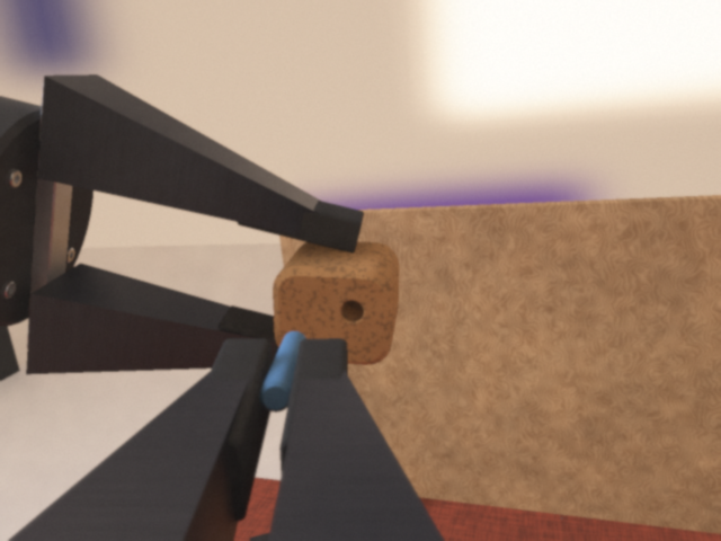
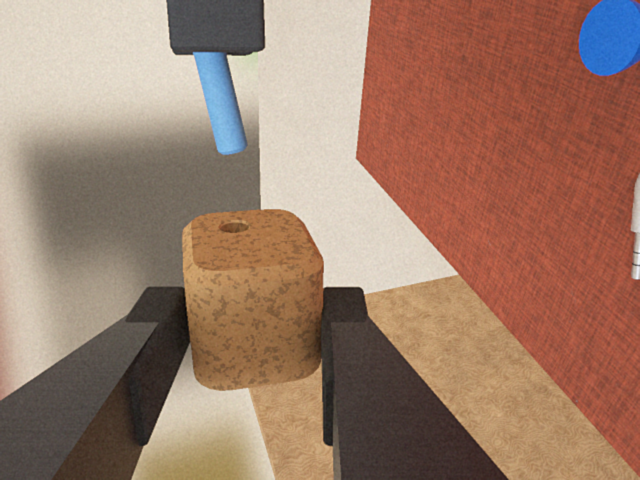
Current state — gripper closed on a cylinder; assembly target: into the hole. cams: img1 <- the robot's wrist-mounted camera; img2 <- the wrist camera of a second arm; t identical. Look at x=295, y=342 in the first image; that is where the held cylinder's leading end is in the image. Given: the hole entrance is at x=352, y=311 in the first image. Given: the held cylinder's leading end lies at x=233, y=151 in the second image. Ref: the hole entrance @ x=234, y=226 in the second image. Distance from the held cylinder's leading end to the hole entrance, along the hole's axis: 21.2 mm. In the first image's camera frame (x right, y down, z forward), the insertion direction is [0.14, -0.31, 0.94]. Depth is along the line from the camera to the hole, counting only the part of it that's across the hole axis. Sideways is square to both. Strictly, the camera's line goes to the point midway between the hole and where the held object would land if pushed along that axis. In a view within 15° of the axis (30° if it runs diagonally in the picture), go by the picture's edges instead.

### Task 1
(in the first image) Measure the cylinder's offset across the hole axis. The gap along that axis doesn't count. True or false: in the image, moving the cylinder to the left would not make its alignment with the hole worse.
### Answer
False

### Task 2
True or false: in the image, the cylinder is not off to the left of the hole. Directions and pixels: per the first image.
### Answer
False

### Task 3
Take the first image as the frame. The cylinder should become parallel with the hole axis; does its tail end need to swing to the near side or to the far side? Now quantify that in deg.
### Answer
far side, 12.6°

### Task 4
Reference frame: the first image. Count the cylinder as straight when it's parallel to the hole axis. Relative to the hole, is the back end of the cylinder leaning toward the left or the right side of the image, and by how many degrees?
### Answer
Toward the right side, 3.4 degrees
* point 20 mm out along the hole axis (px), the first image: x=340, y=343
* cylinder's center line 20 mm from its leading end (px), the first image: x=286, y=368
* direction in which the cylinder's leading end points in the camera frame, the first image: [0.00, -0.14, 0.99]
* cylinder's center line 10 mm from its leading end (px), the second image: x=221, y=100
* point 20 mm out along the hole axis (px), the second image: x=230, y=142
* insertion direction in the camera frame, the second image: [-0.02, 0.91, 0.42]
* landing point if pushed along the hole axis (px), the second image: x=238, y=247
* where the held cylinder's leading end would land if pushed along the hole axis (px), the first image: x=312, y=309

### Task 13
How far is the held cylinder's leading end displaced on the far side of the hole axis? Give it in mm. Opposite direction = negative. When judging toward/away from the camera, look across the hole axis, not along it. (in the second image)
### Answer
-11.1

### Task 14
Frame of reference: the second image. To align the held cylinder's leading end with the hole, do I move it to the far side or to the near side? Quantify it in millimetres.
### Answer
far side, 11.1 mm
